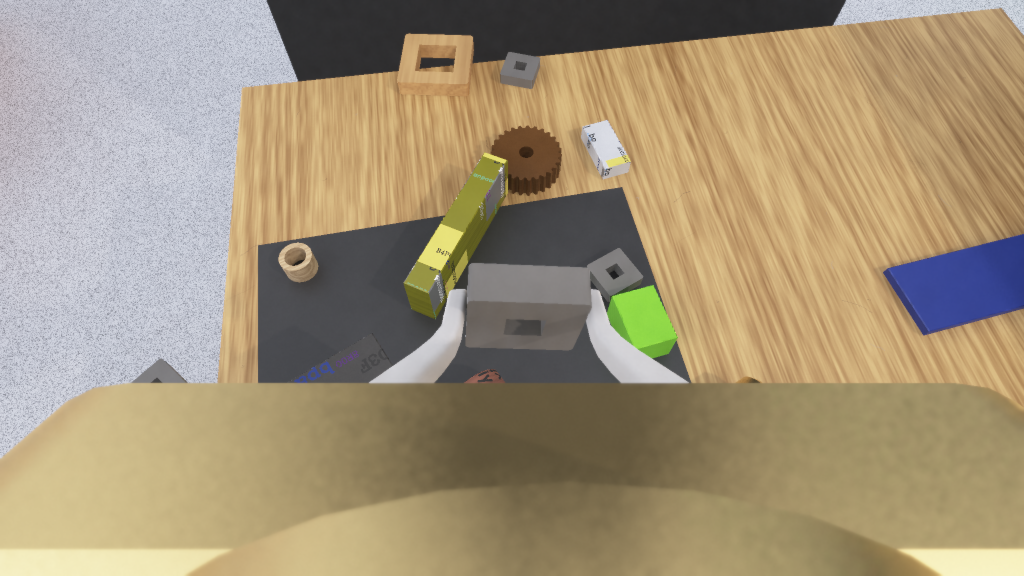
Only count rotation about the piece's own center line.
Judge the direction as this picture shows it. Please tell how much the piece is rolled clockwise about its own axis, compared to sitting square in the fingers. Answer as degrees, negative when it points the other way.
4.8
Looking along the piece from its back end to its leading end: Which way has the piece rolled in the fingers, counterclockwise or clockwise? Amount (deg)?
4.8° clockwise
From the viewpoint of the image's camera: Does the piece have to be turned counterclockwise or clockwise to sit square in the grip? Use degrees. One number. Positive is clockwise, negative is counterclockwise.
-4.8
